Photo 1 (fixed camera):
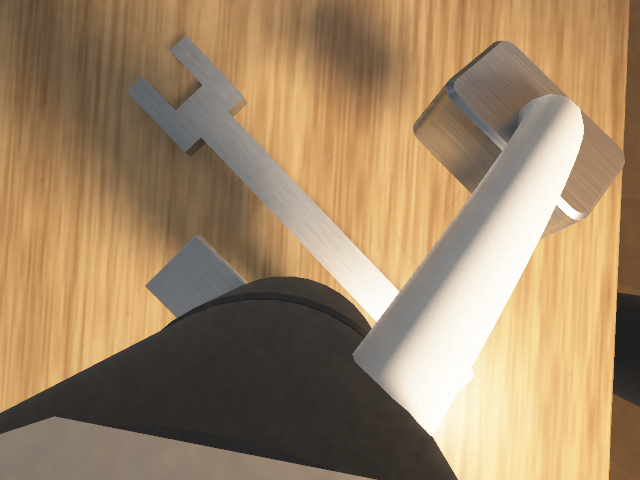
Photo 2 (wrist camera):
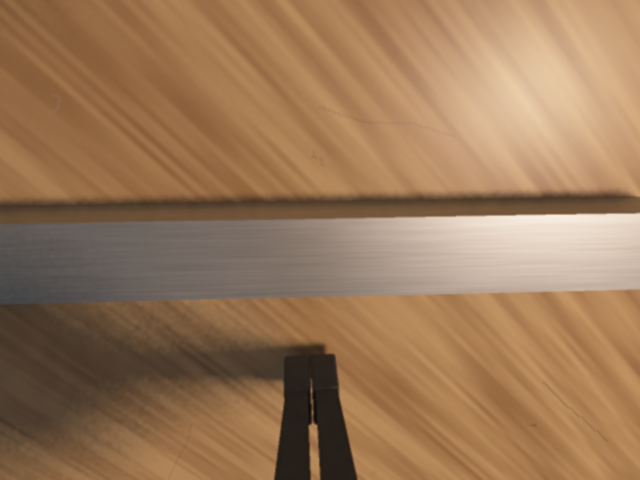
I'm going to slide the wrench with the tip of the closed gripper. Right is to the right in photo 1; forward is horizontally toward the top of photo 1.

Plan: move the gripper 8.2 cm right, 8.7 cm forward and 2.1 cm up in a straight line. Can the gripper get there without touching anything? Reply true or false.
false
